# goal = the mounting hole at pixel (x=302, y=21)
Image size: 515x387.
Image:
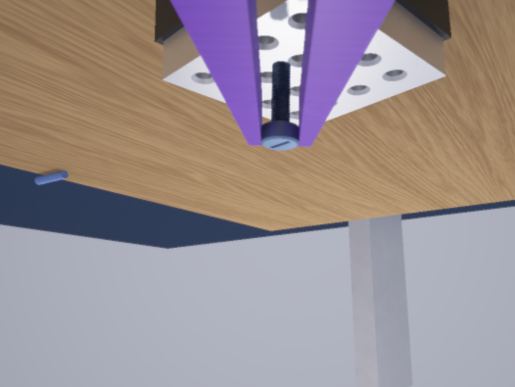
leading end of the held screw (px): (281,65)
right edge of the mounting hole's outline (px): (313,21)
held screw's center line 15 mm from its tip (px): (280,110)
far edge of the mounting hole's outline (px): (302,27)
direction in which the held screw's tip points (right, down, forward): [0.01, -0.98, 0.19]
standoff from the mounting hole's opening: 9.7 mm
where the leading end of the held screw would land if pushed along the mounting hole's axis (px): (280,36)

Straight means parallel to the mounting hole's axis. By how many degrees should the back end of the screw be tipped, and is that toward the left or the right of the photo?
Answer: 2°, toward the right.

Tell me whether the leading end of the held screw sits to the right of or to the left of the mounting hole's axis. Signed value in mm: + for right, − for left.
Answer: -6.7

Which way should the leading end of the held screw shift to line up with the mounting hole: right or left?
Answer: right

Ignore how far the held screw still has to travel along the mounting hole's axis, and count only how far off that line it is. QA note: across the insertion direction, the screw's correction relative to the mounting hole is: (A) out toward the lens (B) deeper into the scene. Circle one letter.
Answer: A

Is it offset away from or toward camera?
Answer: Away
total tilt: 2°
